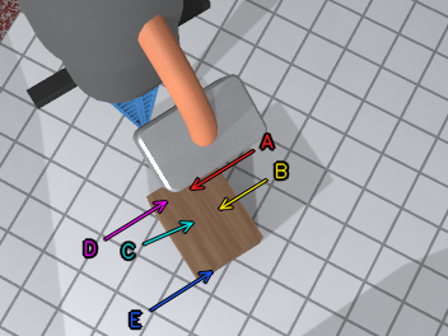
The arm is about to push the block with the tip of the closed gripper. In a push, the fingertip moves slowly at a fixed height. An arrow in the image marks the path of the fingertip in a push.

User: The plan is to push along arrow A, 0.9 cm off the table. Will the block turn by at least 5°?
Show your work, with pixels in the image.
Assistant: The push goes from (253, 150) to (191, 188).
In the image, it goes mostly left.
The center of mass is at (204, 220).
The push's line passes above the center of mass.
Pushing left, above the center of mass, turns it counterclockwise.
Answer: Yes
